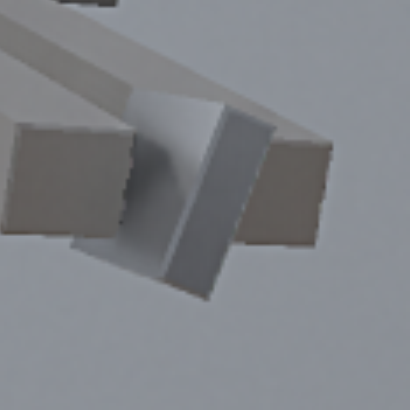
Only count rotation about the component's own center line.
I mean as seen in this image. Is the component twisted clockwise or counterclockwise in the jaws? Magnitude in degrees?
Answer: 18° clockwise

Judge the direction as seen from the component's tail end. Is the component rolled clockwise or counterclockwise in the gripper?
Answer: counterclockwise

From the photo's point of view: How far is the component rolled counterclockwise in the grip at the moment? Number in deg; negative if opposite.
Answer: -18
